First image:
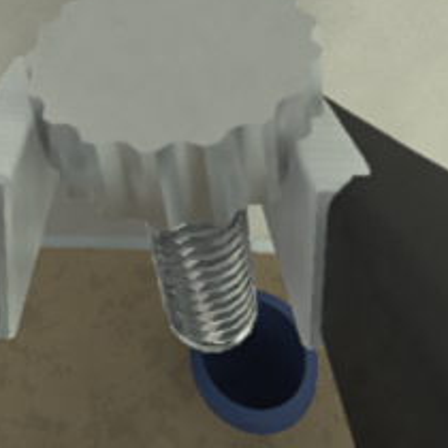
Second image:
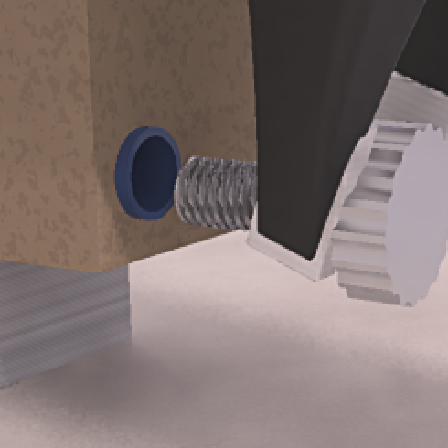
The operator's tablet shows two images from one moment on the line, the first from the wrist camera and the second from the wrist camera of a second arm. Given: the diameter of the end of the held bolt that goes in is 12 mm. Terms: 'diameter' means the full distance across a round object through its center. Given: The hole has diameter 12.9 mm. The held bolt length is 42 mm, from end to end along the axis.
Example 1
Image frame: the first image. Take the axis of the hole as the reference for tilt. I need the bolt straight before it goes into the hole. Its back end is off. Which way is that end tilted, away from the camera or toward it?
Away from the camera.
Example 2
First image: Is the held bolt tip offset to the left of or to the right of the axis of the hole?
Left
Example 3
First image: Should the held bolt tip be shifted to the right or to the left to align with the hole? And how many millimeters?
Right, 5.3 mm
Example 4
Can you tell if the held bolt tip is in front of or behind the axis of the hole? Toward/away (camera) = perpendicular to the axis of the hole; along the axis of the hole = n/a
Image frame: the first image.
Behind
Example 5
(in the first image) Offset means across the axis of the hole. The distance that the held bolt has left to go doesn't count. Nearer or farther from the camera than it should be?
farther
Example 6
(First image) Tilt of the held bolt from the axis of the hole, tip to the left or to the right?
Right
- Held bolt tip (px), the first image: (210, 306)
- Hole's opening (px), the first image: (252, 350)
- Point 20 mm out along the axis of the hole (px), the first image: (257, 250)
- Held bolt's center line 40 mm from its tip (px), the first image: (170, 54)
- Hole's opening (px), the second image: (154, 174)
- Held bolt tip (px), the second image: (190, 189)
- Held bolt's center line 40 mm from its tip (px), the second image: (410, 215)
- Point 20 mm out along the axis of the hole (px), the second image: (254, 182)
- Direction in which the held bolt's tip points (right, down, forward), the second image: [-0.86, -0.14, 0.49]
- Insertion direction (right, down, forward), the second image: [-0.81, -0.12, 0.58]
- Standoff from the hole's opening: 3.8 mm
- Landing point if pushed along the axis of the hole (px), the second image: (172, 188)
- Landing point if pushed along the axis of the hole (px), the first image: (210, 322)
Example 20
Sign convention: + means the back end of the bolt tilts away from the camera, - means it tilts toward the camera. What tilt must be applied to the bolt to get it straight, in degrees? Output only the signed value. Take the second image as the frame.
-6
